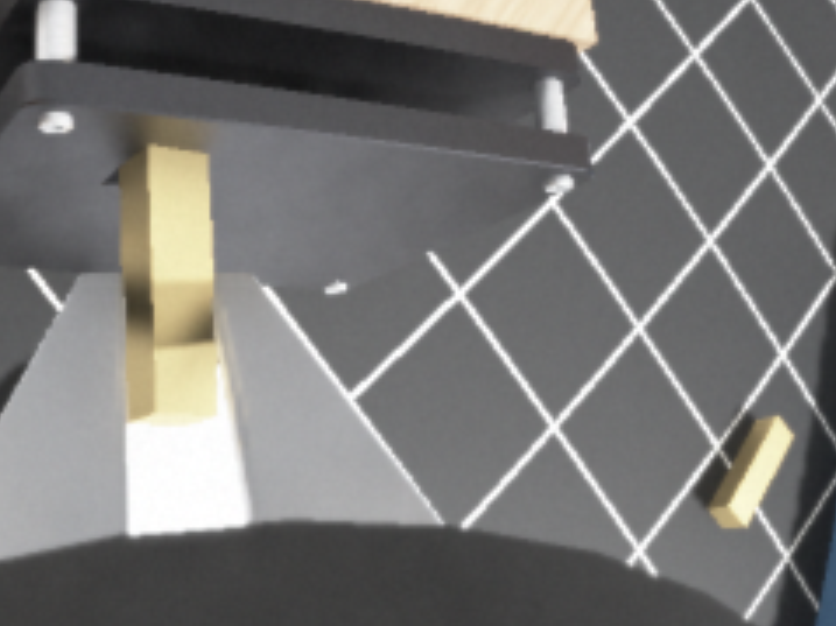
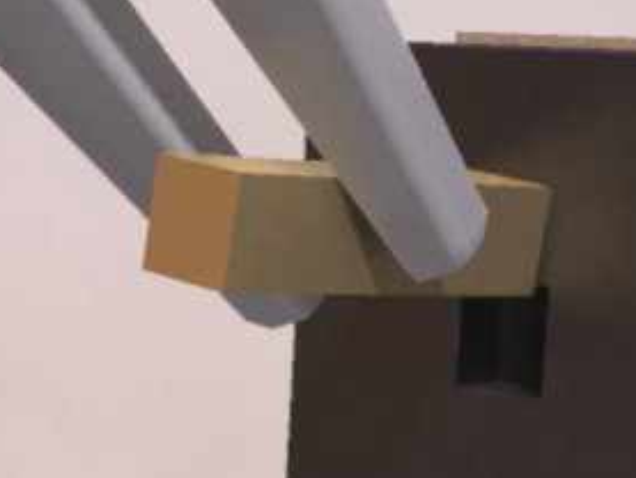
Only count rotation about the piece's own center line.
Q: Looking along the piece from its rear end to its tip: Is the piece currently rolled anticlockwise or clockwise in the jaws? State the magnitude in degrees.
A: 25° clockwise
